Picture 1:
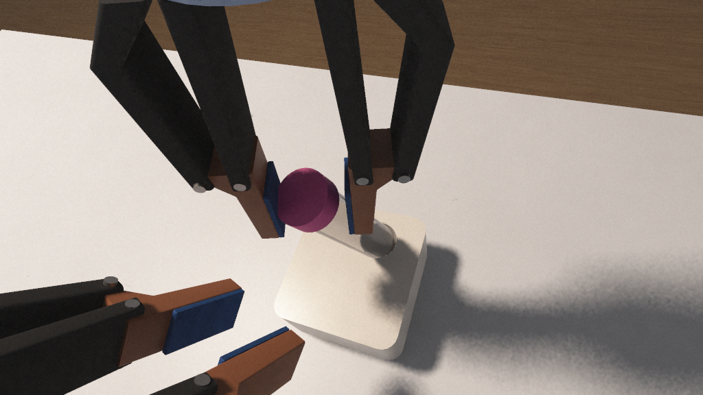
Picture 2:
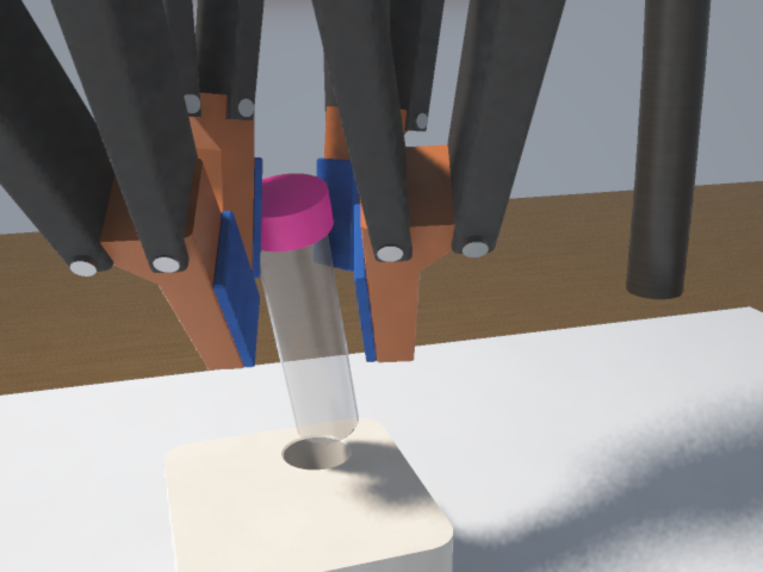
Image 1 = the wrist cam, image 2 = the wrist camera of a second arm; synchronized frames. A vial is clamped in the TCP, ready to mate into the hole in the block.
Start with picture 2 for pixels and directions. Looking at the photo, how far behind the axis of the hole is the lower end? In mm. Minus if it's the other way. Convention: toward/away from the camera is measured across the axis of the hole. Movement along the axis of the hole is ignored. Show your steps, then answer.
Picture 2: lower end at (327, 423), hole at (316, 451)
Picture 1: lower end at (376, 240), hole at (378, 239)
Let g be the gap along the axis, d the offset away from picture 2's camera, and s the offset to the right in picture 2
s ≈ 4.1 mm
In picture 2 it looks 9.5 mm out along the axis: 0.87 g + 0.49 d = 9.5
In picture 1 it looks -1.5 mm across the axis (right is positive): 0.72 d + 0.7 s = -1.5
Solving: g = 14.3 mm, d = -6.1 mm
Final answer: -6.1
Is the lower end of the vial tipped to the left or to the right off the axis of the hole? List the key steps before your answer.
Lower end at (327, 423)
50 mm back along its center line: (304, 305)
If it were straight, that would be at (323, 285)
The difference has a component of 20.0 px to the left
At about 3.15 px/mm, that's 20.0 / 3.15 = 6.3 mm
Its top leans asin(6.3 / 50) = 7° that way, so its lower end points to the right
Final answer: Right
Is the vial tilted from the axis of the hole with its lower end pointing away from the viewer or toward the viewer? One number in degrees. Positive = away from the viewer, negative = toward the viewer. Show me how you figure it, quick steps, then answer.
If it were straight, the vial would be seen about 63° from end-on
It's seen about 47° from end-on
Its top leans 63 - 47 = 16° toward the viewer, so its lower end points away from the viewer
Final answer: 16
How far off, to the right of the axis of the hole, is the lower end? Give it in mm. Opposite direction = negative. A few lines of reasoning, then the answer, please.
Lower end at (327, 423), hole at (316, 451)
Gap along the axis ≈ 14.3 mm
Pushed straight in, it lands at (328, 459)
Its miss has a component of 11.7 px to the right
Scale that way ≈ 2.84 px/mm
Offset = 11.7 / 2.84 = 4.1 mm
Final answer: 4.1
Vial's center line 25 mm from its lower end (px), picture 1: (360, 231)
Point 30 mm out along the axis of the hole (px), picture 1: (372, 219)
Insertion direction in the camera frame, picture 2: [0.01, 0.95, 0.31]
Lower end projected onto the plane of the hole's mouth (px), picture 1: (379, 249)
